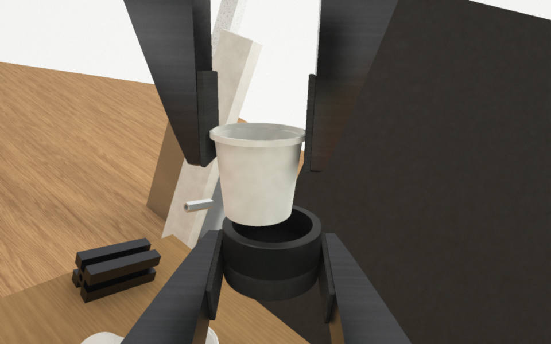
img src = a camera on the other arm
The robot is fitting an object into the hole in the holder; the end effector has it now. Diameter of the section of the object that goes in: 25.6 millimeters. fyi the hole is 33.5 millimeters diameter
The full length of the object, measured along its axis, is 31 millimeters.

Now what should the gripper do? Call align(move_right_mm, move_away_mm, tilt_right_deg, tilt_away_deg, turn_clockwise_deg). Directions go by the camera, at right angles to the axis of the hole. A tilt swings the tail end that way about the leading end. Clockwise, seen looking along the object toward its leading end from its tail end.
align(5.8, 7.1, 0, 0, 0)
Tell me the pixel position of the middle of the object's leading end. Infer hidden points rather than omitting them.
(257, 210)
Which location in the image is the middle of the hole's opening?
(272, 221)
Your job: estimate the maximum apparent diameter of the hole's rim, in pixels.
81 px
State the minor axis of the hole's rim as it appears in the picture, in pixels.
37 px
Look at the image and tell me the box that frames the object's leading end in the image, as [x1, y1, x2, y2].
[224, 197, 290, 226]
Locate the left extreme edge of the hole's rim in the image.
(231, 221)
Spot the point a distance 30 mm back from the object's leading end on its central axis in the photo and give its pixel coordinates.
(258, 133)
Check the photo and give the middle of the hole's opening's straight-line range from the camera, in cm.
13.5 cm
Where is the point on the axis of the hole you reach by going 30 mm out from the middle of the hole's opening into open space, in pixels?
(274, 151)
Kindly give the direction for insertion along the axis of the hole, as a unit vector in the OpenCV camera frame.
[-0.03, 0.95, 0.31]
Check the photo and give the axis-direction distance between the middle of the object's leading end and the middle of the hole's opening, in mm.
8 mm
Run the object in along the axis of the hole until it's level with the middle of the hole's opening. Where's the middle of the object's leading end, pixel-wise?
(257, 229)
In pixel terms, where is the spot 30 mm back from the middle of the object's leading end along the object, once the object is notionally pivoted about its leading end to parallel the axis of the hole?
(258, 133)
